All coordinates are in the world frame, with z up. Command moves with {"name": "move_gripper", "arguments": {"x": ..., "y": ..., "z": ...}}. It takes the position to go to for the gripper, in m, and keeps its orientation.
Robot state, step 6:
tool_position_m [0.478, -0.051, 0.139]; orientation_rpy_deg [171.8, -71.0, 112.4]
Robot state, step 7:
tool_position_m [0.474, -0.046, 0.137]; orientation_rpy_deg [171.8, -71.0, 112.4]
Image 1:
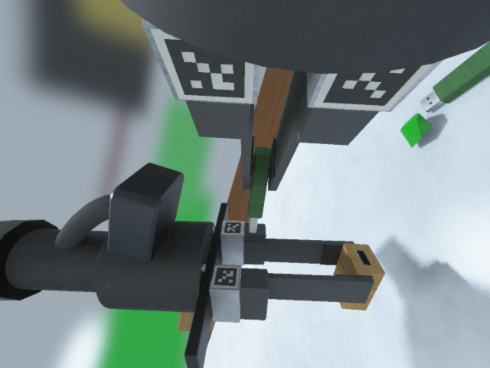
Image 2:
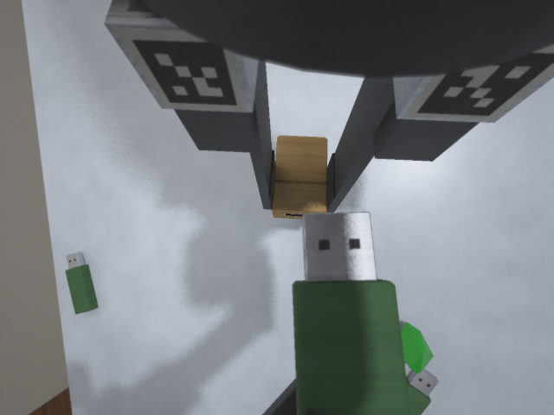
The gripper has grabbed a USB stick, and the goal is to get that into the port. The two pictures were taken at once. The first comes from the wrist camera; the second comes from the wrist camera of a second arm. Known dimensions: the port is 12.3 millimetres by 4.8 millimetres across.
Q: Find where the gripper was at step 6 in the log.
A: [0.478, -0.051, 0.139]

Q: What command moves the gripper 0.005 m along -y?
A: {"name": "move_gripper", "arguments": {"x": 0.474, "y": -0.051, "z": 0.137}}
